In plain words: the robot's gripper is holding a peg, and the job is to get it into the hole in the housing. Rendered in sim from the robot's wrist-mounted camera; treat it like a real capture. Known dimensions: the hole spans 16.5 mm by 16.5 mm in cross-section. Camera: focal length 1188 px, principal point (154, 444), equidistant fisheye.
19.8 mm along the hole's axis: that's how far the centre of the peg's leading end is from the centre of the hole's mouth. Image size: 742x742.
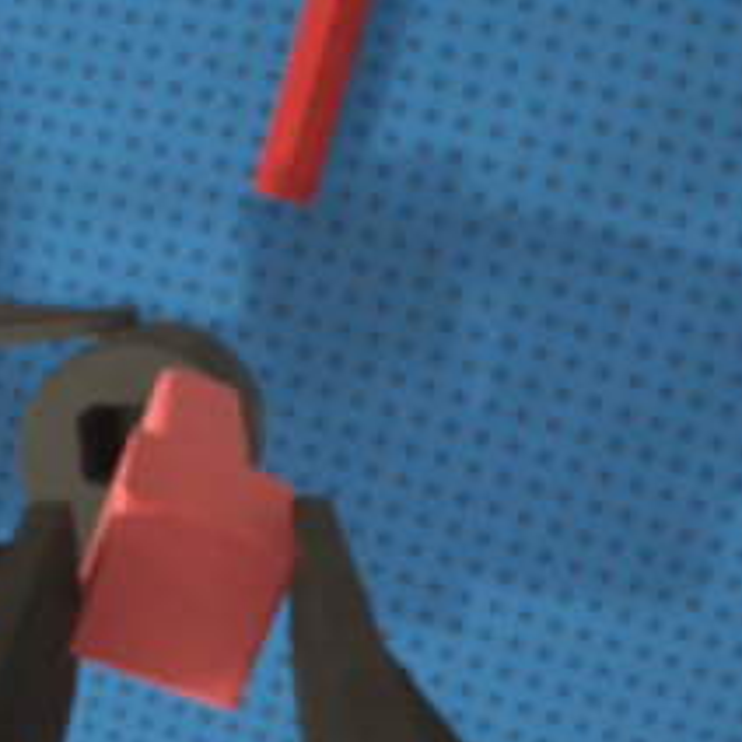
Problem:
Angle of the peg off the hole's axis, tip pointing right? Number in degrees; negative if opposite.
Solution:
-6
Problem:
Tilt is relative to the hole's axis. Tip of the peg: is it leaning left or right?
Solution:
Left.
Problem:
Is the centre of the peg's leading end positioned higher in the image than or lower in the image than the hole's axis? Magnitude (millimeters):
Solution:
10.7 mm higher
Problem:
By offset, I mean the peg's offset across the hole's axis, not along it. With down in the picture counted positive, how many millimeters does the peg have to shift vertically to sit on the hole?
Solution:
10.7 mm
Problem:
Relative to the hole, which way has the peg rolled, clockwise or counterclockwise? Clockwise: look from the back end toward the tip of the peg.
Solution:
Clockwise
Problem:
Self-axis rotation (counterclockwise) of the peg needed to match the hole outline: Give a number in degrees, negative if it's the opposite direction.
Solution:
23
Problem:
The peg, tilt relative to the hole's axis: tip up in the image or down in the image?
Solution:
Up
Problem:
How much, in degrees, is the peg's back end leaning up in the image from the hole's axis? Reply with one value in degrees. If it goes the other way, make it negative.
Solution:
-2
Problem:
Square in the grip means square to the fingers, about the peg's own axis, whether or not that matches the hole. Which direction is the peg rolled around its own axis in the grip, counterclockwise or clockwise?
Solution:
Clockwise
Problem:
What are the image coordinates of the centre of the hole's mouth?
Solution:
(119, 445)
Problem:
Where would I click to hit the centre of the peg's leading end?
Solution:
(190, 413)
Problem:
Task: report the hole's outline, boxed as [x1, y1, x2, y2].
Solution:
[75, 403, 162, 485]
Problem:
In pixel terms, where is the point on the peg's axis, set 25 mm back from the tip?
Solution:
(188, 449)
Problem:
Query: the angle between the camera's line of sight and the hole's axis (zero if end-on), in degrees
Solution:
16
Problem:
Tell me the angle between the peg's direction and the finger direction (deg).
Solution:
0
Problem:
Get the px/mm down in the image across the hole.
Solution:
5.0
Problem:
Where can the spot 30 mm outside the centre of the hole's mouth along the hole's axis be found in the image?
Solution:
(89, 483)
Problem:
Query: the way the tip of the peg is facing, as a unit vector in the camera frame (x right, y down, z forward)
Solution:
[0.04, -0.25, 0.97]
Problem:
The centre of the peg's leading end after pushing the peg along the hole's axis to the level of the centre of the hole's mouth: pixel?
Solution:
(202, 394)
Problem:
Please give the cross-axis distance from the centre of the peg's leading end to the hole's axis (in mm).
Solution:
19.6
